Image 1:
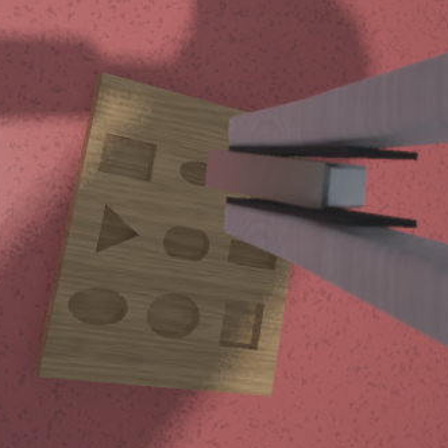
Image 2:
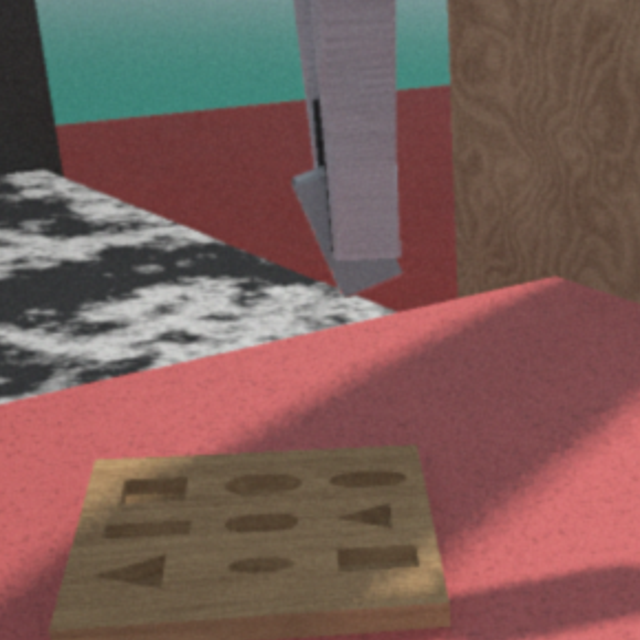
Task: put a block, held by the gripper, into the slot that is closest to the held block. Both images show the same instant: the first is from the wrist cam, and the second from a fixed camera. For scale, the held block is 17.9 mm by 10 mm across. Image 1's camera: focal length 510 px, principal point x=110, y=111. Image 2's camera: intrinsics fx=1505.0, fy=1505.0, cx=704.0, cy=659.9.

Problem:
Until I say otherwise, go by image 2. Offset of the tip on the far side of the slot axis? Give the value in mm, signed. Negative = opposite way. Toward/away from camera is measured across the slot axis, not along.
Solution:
+2.2

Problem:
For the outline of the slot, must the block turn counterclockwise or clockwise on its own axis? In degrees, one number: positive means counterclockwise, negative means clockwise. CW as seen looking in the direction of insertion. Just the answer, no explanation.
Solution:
-8

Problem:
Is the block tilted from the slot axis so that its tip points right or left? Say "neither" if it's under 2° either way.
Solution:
right

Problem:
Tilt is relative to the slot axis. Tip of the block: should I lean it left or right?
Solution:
Left.

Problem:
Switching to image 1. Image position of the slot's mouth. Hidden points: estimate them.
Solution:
x=128, y=157

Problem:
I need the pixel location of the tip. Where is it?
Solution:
x=226, y=168

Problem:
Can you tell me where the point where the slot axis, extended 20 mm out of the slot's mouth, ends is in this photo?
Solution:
x=146, y=158

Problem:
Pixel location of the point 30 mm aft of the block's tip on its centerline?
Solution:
x=329, y=184

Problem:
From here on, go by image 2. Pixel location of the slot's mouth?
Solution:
x=377, y=557

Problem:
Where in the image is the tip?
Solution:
x=371, y=284

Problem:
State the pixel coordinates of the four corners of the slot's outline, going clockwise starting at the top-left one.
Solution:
x=336, y=548, x=415, y=544, x=419, y=566, x=338, y=572

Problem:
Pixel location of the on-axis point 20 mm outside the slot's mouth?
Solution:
x=373, y=499

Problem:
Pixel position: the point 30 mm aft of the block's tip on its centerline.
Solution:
x=328, y=184

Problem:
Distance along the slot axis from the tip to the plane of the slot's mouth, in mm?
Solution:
86.3 mm

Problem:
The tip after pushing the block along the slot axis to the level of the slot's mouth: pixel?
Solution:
x=389, y=554

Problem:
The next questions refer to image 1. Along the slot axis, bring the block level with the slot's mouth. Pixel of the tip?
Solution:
x=119, y=160

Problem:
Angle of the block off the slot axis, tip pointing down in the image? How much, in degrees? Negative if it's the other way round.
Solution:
-4

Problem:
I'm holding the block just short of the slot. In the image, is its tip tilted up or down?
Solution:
Up

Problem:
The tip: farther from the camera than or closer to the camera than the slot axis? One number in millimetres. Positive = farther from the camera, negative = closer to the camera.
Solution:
-3.9

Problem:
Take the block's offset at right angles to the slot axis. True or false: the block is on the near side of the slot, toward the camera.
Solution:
True
